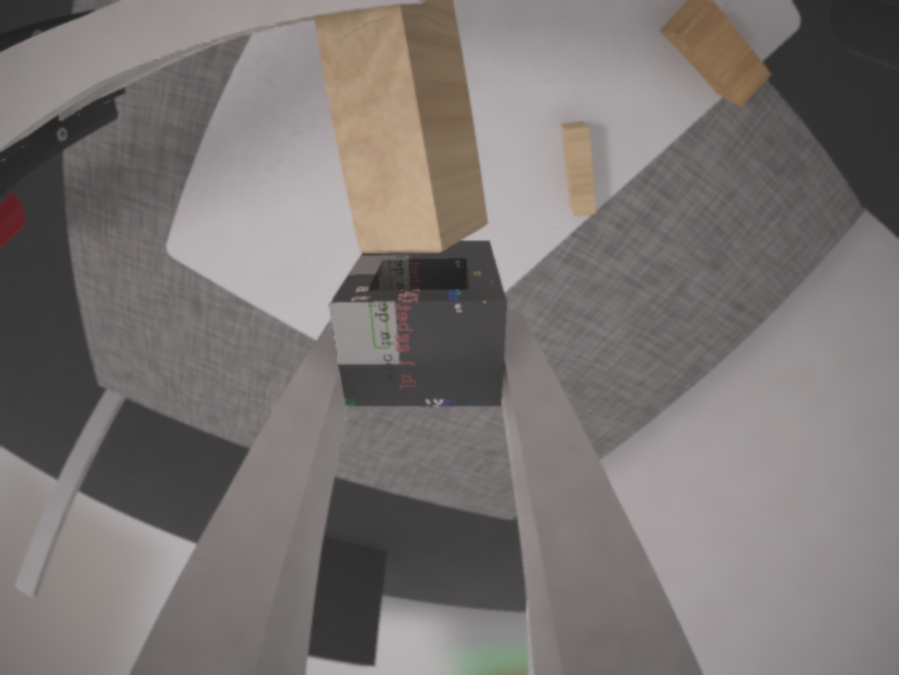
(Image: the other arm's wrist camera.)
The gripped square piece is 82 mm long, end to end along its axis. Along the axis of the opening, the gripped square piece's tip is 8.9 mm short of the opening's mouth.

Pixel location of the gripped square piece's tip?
(425, 239)
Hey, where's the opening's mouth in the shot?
(421, 272)
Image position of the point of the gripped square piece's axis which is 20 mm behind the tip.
(409, 146)
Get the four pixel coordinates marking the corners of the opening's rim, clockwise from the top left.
(382, 259), (466, 258), (469, 289), (367, 290)
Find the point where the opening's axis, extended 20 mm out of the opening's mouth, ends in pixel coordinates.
(418, 185)
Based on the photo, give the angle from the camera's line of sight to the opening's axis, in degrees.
71 degrees
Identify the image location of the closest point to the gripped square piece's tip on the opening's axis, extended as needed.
(419, 235)
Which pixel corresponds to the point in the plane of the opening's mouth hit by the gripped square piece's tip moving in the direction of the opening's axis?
(427, 278)
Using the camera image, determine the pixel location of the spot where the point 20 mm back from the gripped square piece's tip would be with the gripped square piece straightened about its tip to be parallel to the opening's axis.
(423, 144)
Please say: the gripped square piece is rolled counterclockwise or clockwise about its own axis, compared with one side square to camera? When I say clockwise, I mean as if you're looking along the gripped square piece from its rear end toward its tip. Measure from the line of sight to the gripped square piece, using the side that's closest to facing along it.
clockwise
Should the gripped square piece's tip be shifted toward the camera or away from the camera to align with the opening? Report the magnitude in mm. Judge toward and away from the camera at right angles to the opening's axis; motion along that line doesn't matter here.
away, 3.8 mm
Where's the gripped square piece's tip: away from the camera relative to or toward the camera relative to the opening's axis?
toward
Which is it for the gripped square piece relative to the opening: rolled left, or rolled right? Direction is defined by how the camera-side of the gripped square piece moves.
left
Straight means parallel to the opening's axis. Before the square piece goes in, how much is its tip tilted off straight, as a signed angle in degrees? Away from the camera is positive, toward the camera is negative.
-2°
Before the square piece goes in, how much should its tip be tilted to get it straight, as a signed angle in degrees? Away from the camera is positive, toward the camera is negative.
+2°
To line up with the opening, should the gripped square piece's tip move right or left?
left
